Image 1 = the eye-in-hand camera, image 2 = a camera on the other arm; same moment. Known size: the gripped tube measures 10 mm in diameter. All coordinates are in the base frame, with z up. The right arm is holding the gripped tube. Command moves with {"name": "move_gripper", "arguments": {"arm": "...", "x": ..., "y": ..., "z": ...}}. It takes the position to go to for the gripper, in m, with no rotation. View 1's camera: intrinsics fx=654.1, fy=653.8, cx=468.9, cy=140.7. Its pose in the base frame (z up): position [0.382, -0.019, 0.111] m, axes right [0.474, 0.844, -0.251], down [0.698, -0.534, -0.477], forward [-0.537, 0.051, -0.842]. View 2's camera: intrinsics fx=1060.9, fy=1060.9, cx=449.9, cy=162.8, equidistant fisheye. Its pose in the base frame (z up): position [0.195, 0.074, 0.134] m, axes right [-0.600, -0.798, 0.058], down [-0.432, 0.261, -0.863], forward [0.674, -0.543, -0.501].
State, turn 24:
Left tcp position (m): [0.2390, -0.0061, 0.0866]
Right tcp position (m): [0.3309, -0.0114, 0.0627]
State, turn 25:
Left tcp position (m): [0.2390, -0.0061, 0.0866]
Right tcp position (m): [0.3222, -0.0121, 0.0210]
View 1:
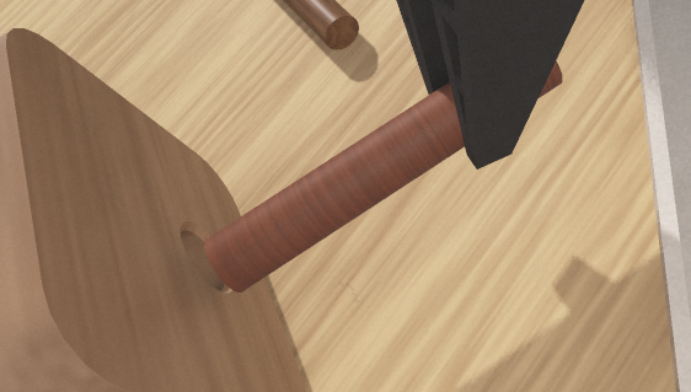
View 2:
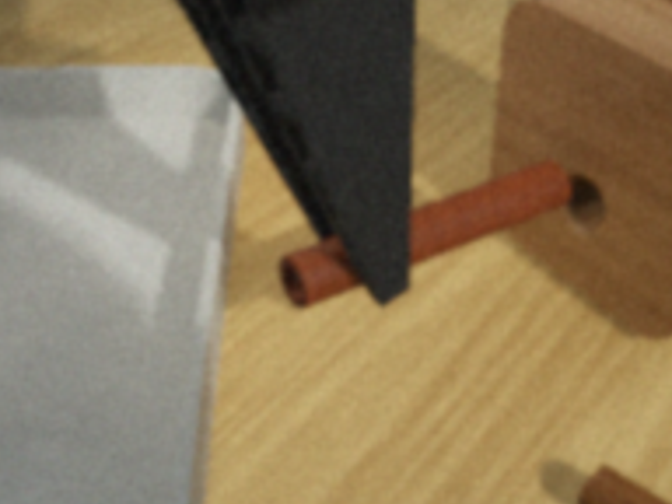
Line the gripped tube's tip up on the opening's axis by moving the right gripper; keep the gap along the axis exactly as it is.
{"name": "move_gripper", "arguments": {"arm": "right", "x": 0.3168, "y": -0.0121, "z": 0.0178}}
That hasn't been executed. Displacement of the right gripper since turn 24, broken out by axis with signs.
[-0.0087, -0.0007, -0.0417]
